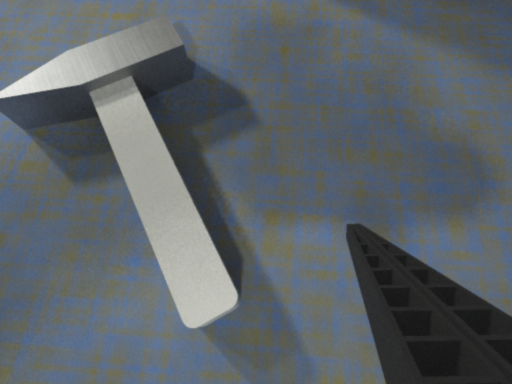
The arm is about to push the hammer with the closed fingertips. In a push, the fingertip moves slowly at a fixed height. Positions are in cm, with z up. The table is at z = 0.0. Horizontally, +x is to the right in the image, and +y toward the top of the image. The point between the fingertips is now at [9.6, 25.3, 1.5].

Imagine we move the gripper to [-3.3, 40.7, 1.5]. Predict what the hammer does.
It slides, and turns counterclockwise by about 50° (seen from above).
